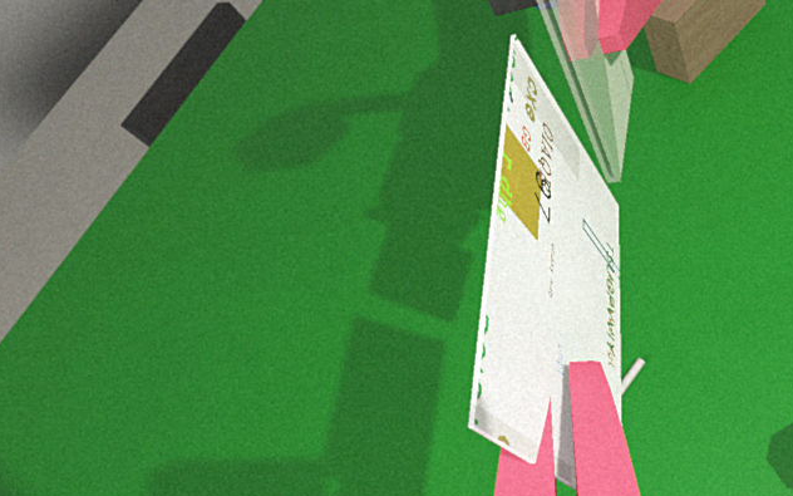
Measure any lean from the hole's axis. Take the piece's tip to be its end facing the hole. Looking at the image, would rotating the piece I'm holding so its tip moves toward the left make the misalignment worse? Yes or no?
Yes
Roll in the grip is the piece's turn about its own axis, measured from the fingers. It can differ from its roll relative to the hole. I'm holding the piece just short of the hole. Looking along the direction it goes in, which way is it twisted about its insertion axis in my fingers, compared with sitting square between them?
Counterclockwise
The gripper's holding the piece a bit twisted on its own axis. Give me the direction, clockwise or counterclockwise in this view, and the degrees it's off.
Counterclockwise, 26°
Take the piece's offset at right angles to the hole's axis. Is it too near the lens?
Yes
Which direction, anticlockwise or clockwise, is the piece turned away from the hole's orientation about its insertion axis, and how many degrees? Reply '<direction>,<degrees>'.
anticlockwise,8
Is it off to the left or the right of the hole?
left
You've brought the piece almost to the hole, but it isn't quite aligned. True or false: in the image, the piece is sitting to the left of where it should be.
True
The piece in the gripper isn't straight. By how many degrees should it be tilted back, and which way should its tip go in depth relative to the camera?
2°, tip toward the camera
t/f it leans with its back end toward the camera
true
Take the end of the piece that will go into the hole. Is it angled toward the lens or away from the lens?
Away from the lens
